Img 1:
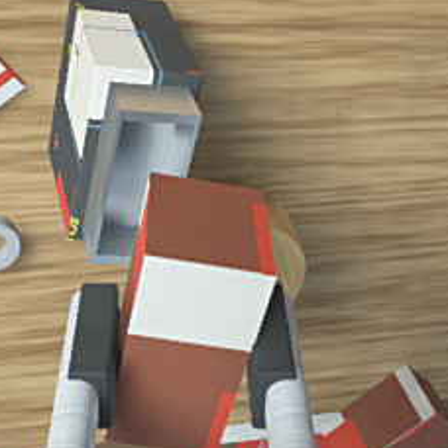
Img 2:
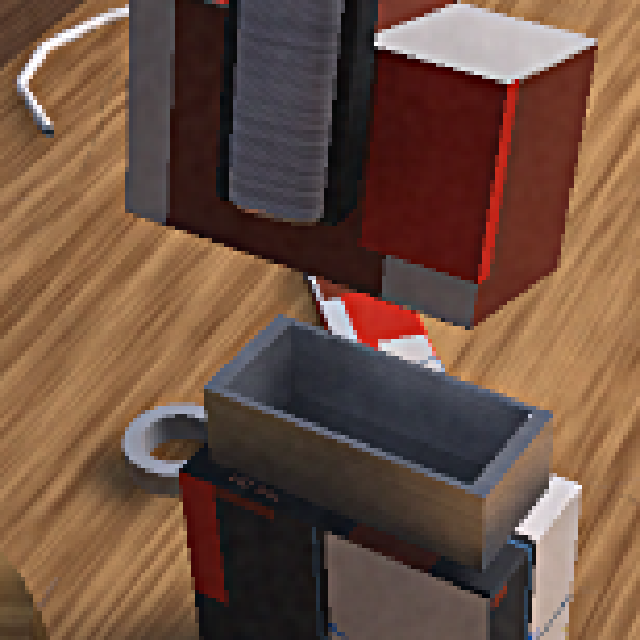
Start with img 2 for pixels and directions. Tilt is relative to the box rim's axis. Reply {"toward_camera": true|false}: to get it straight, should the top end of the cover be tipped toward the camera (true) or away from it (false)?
{"toward_camera": true}

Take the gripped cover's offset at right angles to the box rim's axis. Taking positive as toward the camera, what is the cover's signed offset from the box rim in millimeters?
+2.2 mm

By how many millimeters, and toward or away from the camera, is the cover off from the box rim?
2.2 mm toward the camera.

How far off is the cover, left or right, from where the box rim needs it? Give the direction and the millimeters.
3.9 mm left

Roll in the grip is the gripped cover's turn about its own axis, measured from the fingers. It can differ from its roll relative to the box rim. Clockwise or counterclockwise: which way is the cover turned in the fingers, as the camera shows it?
clockwise

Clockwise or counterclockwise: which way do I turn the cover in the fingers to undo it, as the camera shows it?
counterclockwise

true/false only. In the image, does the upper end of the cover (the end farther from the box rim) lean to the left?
false
